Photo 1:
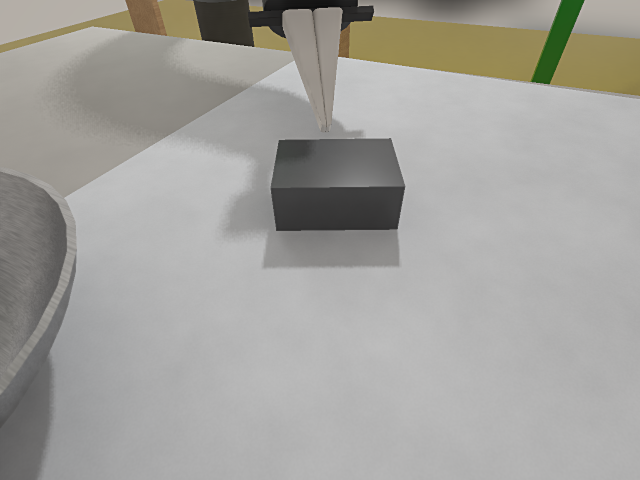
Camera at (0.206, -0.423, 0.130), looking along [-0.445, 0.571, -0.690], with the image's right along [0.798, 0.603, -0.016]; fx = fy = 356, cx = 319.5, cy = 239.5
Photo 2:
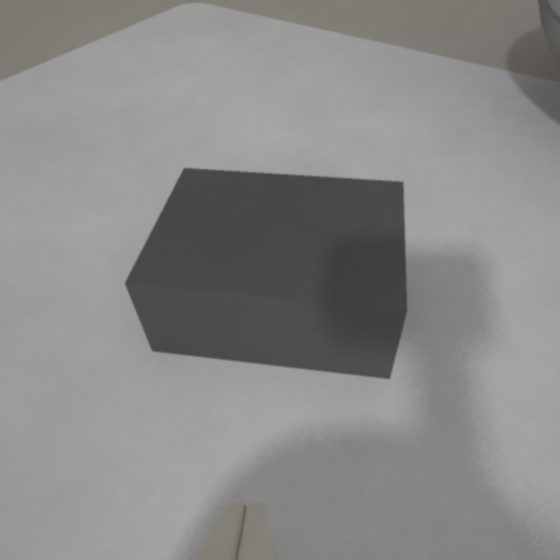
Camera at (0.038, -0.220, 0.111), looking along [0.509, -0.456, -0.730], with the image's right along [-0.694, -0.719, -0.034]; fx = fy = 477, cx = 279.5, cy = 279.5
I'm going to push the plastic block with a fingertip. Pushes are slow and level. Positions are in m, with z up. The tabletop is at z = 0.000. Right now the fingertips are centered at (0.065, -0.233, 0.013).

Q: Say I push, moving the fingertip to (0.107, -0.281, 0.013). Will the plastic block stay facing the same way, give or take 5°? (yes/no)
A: yes

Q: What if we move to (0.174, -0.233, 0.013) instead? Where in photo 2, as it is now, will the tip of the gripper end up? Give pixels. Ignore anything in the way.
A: (13, 251)
